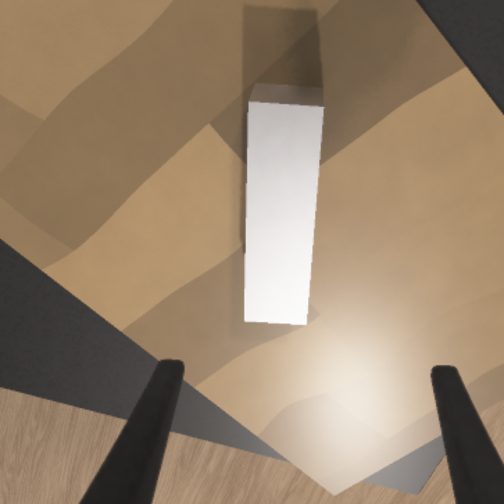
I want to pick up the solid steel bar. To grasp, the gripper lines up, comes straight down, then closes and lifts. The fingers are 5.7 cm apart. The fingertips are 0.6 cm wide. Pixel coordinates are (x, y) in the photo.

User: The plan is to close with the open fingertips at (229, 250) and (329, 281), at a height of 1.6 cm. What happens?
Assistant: It swings in the fingers, since they grip too far from its center of mass.
